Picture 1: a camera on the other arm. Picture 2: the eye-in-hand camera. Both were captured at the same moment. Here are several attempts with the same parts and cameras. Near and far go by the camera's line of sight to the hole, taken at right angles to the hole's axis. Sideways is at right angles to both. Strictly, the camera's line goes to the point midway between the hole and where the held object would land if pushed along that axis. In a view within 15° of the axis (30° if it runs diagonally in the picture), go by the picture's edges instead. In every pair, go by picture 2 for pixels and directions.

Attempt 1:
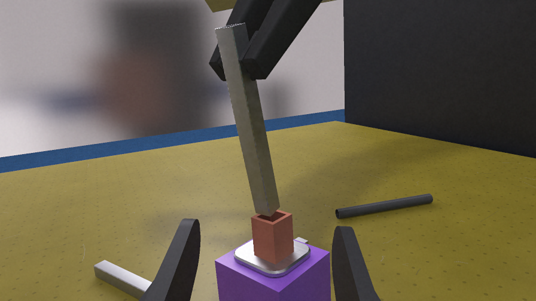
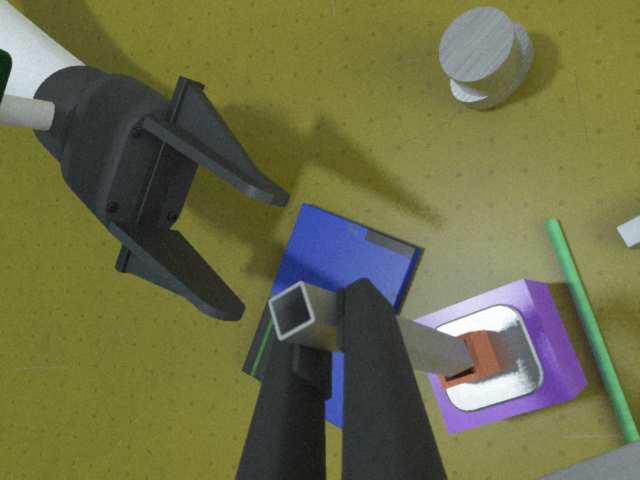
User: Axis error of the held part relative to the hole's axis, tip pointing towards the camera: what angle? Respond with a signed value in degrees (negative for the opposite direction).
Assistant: +2.5
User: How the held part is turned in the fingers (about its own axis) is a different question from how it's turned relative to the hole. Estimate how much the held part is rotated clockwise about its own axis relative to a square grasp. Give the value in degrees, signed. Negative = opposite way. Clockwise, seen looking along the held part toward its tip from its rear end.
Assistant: +0.1
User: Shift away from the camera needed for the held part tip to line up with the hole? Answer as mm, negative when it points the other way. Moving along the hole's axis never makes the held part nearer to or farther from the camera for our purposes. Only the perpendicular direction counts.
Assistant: +1.5
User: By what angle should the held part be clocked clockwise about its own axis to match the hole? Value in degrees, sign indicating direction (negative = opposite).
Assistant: +6.3
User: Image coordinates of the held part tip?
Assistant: [455, 357]

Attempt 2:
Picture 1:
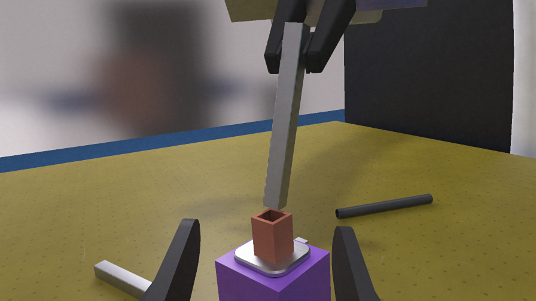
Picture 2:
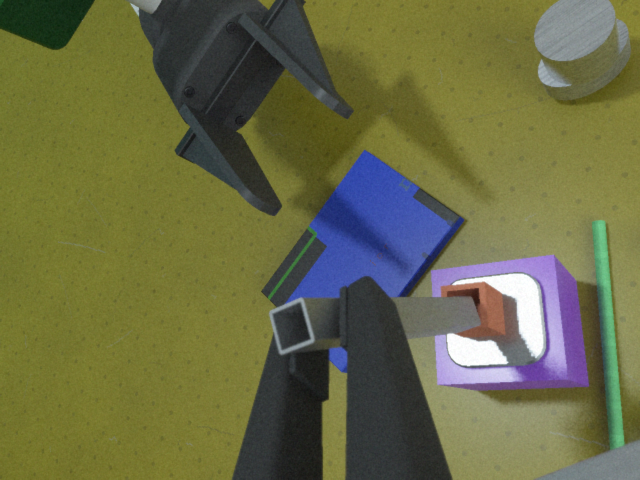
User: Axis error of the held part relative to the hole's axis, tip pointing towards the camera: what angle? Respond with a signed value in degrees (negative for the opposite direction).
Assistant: +0.5
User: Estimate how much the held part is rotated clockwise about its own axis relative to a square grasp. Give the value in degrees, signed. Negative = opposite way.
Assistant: +7.7
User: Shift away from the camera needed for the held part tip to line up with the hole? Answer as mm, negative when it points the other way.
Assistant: +2.7
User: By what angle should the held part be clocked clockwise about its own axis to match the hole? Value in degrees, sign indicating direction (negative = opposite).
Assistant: +12.8
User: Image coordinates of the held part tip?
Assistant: [463, 315]

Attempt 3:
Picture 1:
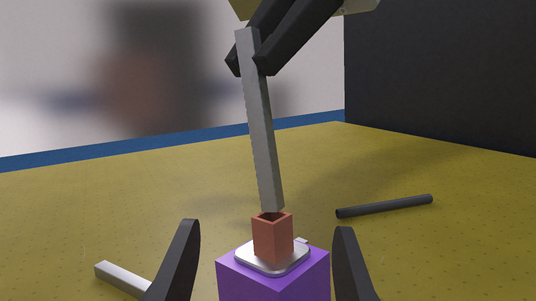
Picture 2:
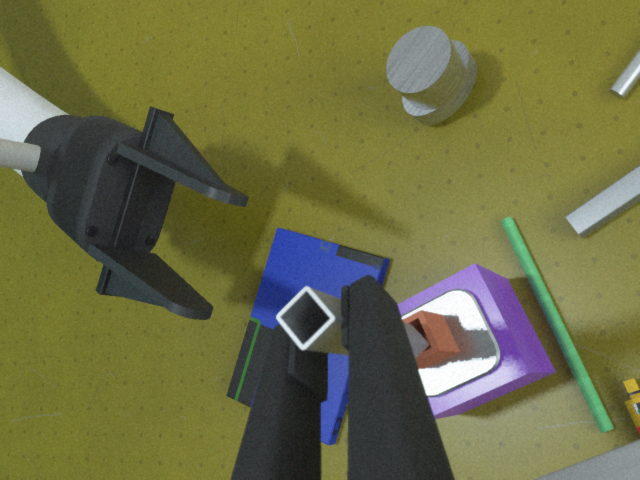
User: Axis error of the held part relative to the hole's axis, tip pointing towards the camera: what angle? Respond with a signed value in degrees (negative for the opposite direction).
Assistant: -8.1
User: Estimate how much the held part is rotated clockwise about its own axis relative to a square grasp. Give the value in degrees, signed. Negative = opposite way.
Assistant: -18.1
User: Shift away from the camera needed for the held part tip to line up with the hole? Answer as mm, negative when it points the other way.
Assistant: +0.9
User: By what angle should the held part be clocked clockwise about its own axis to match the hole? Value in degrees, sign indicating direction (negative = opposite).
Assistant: +18.3
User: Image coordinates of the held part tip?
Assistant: [409, 343]

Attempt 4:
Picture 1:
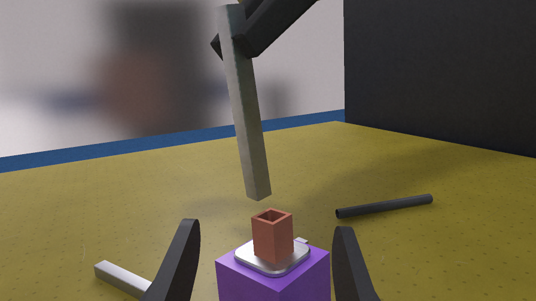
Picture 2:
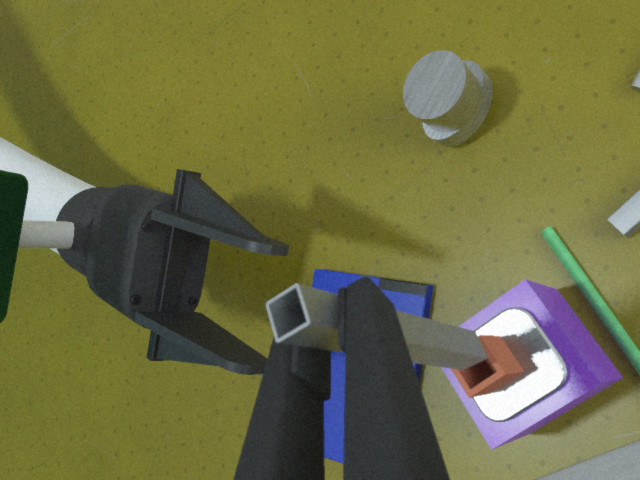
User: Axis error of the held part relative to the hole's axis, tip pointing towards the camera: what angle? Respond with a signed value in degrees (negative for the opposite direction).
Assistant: +3.4
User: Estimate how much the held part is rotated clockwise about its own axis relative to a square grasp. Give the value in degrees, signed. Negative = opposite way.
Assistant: +0.5
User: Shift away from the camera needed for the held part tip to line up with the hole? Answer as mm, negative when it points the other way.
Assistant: +2.7
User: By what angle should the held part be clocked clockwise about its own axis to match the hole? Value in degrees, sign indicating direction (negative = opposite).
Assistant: -7.9
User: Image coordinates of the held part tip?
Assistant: [468, 350]

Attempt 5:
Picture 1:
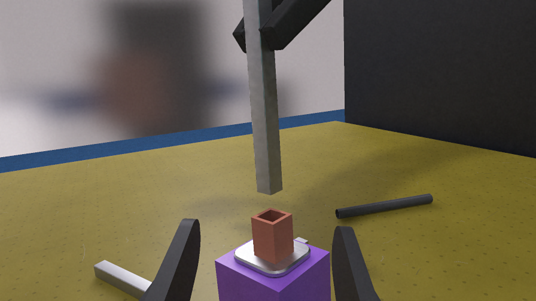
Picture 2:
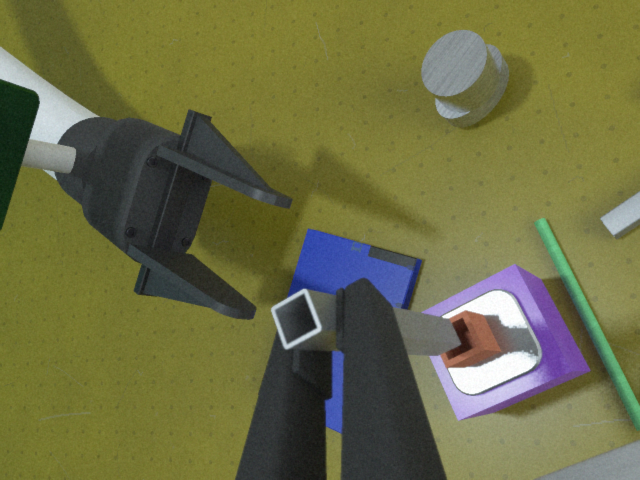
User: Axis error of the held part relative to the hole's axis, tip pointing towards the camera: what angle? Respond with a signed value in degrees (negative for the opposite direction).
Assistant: 0.0
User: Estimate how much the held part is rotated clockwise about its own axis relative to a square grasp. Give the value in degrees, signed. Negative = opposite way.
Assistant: 0.0
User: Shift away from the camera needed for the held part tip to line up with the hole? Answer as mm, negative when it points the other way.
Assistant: 0.0
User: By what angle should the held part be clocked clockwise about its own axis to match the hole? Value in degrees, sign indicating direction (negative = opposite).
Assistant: 0.0
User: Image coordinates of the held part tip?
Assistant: [442, 337]

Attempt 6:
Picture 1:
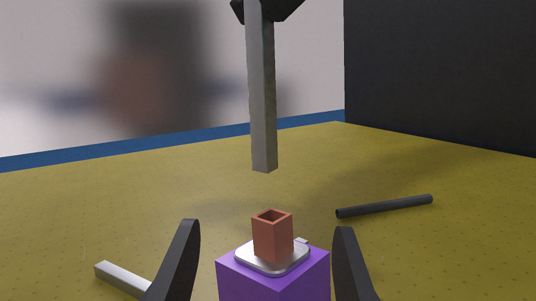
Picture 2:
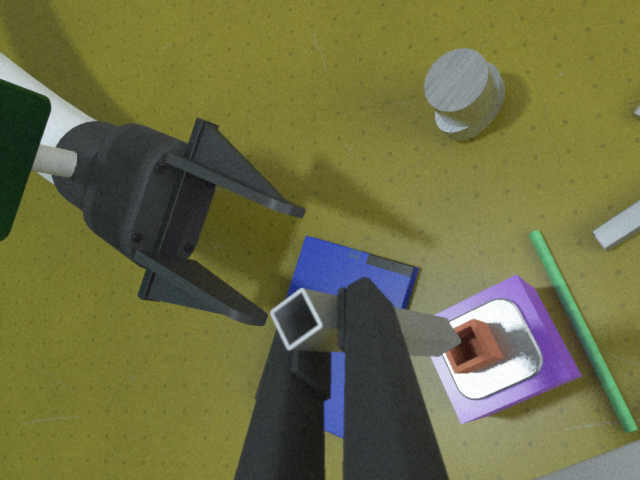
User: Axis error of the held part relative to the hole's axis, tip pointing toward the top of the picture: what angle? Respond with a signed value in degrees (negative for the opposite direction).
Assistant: +0.2
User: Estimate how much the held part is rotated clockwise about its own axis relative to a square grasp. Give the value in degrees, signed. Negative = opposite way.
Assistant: -6.7
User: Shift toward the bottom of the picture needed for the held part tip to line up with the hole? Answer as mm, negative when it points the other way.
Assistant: +2.0
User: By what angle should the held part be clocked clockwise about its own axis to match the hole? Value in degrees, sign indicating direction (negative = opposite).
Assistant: +6.7
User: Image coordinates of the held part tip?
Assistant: [442, 337]
